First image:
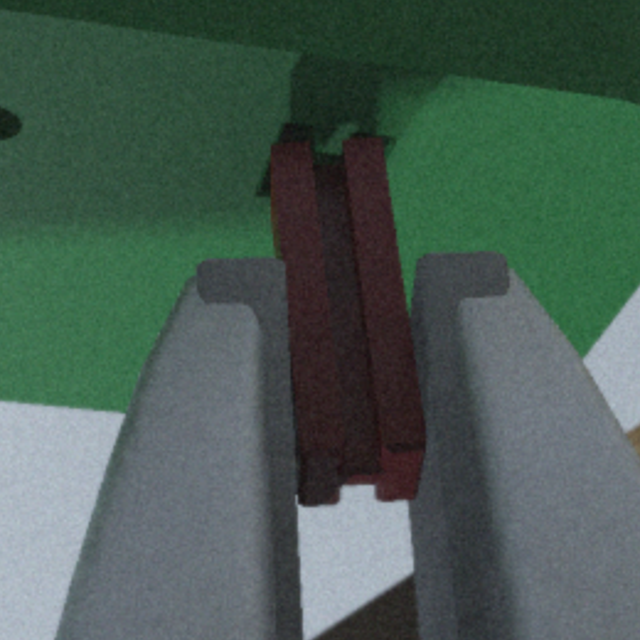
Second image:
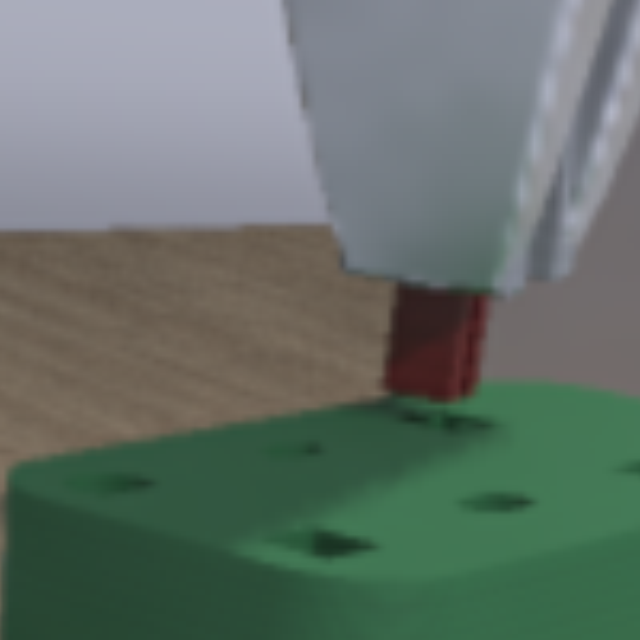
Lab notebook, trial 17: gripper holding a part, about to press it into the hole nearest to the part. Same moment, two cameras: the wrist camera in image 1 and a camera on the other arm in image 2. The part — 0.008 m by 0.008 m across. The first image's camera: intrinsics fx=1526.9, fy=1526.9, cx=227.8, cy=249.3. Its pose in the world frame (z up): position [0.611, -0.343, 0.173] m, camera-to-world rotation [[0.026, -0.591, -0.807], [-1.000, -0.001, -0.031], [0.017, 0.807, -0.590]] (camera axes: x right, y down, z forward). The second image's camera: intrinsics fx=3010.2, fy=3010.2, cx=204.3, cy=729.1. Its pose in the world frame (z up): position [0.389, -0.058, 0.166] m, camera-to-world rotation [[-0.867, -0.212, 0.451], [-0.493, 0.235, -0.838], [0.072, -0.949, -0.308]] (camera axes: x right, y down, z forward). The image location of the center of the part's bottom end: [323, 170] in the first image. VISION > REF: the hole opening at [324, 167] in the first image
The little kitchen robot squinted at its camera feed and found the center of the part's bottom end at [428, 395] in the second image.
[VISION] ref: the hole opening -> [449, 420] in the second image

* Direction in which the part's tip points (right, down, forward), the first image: [-0.06, -0.82, 0.57]
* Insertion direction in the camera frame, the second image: [-0.07, 0.95, 0.31]
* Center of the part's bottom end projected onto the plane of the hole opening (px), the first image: [322, 145]
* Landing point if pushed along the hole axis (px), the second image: [426, 417]
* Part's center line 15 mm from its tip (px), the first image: [344, 343]

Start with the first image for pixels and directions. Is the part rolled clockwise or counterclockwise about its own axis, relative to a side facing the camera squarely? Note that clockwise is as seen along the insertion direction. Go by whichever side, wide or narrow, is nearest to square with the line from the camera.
Clockwise

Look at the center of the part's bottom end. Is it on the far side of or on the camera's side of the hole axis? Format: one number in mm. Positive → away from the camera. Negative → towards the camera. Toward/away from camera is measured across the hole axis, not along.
-2.6

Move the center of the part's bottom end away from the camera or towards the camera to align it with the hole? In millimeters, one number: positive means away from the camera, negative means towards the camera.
2.6
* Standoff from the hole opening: 2.4 mm

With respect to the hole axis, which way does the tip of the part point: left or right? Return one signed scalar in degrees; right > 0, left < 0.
-2.3

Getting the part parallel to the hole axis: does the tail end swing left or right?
Left
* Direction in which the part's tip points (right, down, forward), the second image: [-0.12, 0.95, 0.28]
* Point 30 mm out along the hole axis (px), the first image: [349, 525]
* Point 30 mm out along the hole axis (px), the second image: [476, 142]

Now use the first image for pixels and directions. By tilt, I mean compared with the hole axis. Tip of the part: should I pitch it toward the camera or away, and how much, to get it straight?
Away, 1.9°

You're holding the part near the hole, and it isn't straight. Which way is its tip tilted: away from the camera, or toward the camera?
toward
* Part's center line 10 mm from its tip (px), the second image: [441, 304]

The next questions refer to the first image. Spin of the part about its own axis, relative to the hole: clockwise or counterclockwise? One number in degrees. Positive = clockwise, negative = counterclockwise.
-14.0

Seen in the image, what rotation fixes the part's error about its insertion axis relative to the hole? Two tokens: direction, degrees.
clockwise 14.0
